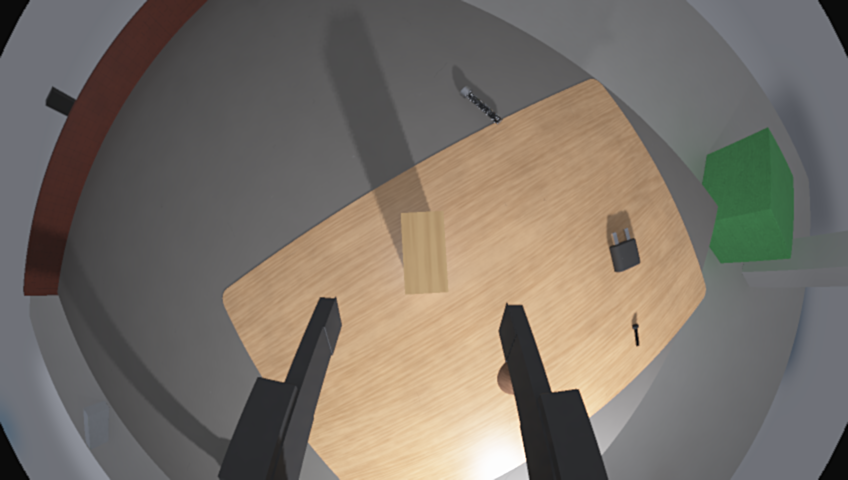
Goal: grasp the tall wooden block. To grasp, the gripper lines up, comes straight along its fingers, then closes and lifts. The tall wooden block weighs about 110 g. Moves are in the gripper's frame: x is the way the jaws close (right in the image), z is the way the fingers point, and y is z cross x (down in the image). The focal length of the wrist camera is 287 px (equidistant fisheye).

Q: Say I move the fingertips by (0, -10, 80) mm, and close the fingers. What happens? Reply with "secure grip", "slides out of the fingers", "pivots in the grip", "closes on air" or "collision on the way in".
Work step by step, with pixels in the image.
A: Open fingertips: (364, 231) and (483, 236)
Their height above the table: 85 mm
Way in: clear.
The fingers overlap it by 28 mm from their tips.
Width at the pads: 34 mm
Once gripped, the pads press on it head-on.
Weight: about 110 g
Center of mass: (424, 255)
The pads can hold that.
Answer: secure grip

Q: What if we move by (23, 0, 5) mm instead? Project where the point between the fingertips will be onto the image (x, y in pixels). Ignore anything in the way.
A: (460, 311)

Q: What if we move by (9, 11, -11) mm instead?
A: (435, 343)
